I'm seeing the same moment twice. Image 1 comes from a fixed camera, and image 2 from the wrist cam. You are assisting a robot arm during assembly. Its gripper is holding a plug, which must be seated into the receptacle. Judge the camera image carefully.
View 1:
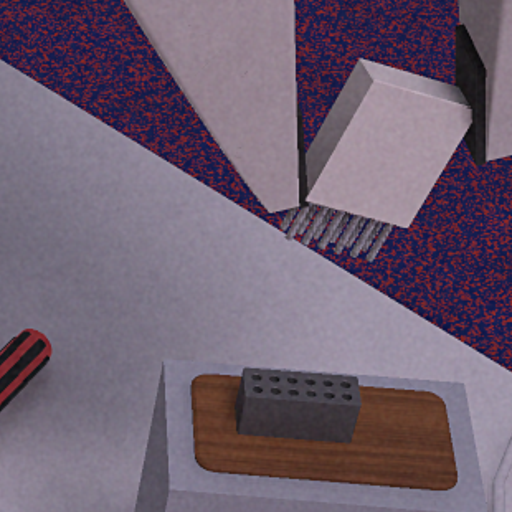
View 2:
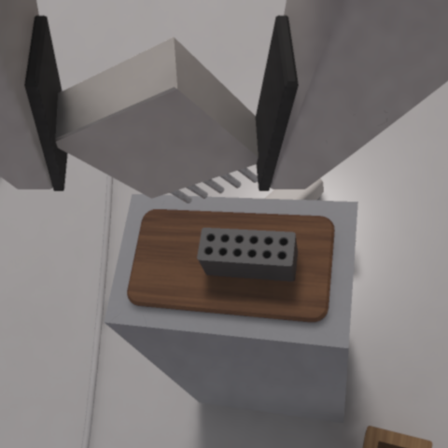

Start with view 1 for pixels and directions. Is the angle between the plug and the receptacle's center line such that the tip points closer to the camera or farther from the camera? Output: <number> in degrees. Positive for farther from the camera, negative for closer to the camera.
-13

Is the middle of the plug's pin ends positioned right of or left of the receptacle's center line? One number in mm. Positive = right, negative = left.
-2.0

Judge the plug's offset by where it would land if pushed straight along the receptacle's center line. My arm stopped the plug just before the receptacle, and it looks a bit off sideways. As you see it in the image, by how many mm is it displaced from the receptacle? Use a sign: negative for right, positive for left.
+2.0 mm

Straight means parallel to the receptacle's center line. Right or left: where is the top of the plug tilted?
right

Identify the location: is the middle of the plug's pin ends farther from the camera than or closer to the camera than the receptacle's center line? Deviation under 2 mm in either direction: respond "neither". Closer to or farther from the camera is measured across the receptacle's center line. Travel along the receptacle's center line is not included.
neither

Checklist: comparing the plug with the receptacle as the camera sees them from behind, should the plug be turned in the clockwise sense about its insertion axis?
Yes

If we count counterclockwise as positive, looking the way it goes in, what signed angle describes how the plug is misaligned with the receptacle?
11°
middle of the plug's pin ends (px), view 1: (326, 244)
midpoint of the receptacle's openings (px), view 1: (301, 386)
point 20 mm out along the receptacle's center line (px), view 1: (321, 309)
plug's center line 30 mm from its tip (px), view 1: (404, 109)
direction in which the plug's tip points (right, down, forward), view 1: [-0.35, 0.76, 0.55]
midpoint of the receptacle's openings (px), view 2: (245, 246)
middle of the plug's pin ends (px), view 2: (228, 178)
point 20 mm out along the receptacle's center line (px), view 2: (232, 207)
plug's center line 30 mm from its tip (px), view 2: (131, 109)
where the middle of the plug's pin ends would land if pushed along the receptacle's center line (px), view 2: (252, 252)
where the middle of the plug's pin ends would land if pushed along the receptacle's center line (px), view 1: (292, 380)

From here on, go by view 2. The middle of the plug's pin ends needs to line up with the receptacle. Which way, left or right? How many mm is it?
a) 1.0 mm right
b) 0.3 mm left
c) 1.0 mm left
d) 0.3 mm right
c

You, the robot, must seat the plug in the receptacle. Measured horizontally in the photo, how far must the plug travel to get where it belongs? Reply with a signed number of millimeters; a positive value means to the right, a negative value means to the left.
-1.0 mm
